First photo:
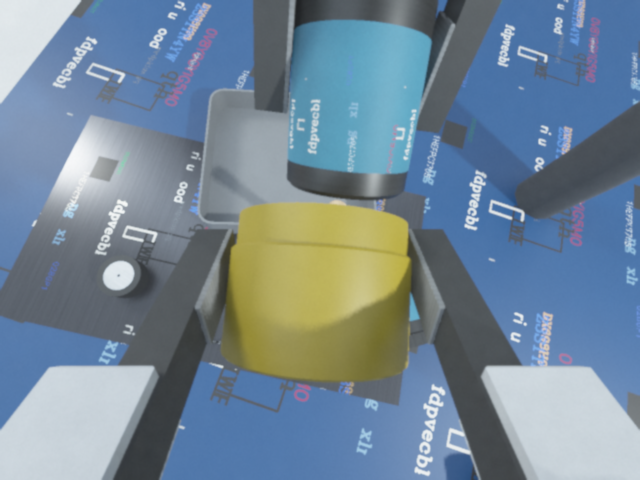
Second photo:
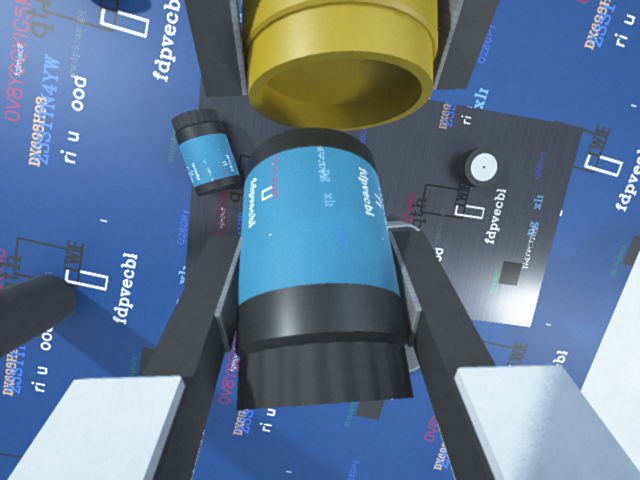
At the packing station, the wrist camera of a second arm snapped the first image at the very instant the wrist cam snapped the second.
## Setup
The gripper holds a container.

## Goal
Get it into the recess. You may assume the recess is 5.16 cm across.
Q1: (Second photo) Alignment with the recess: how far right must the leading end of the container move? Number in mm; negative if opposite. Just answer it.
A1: 10.5
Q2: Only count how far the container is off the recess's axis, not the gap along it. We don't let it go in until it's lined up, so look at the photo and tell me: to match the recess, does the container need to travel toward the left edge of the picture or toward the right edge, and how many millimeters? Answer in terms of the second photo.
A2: Toward the right edge, 10.5 mm
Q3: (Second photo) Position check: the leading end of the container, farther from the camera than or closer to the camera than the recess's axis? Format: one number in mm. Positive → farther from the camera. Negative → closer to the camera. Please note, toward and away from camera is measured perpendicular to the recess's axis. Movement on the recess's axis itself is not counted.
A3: 17.0
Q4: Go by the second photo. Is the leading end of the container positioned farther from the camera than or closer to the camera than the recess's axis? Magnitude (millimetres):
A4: farther, 17.0 mm
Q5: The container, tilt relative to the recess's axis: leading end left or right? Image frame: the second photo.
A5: left
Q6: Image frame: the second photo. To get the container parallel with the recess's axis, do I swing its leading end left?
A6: no
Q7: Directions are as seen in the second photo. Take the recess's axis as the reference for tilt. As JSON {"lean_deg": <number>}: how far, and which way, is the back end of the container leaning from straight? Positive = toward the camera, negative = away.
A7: {"lean_deg": 28}
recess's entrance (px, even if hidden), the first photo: (323, 223)
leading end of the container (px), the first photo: (344, 186)
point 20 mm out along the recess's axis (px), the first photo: (327, 168)
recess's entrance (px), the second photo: (339, 102)
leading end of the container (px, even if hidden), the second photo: (310, 173)
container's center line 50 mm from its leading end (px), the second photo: (319, 300)
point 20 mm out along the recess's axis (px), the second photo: (340, 163)
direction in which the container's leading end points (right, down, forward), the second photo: [-0.06, -0.89, 0.46]
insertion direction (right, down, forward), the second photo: [-0.02, -1.00, -0.02]
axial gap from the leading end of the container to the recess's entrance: 19.5 mm
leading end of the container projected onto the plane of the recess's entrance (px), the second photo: (309, 121)
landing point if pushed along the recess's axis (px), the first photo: (341, 232)
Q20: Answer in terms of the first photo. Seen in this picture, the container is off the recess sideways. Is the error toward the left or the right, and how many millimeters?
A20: Toward the right, 7.1 mm
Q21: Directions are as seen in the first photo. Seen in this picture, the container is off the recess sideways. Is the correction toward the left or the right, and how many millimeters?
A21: Toward the left, 7.1 mm
